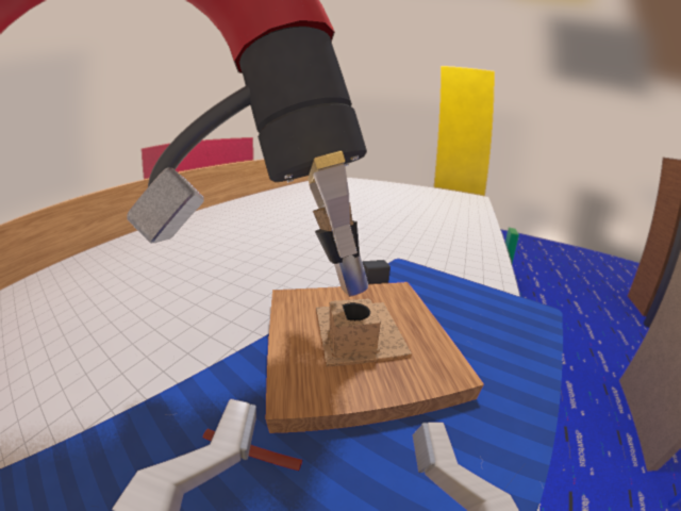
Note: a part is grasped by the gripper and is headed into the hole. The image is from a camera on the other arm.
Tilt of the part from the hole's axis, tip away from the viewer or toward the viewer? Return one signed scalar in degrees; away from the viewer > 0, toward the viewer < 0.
-9

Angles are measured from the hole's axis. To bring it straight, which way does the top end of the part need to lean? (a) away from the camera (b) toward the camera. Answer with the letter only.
b

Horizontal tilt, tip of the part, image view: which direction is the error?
Right

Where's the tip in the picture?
x=353, y=290

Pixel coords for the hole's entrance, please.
x=354, y=311

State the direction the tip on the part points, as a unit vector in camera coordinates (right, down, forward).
[0.27, 0.94, 0.22]

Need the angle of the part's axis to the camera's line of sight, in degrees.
70

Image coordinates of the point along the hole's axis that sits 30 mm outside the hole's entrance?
x=356, y=275

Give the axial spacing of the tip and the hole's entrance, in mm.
18.8

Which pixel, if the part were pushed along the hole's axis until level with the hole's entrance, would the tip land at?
x=352, y=312

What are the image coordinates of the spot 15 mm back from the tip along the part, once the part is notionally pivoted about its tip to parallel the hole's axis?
x=354, y=271
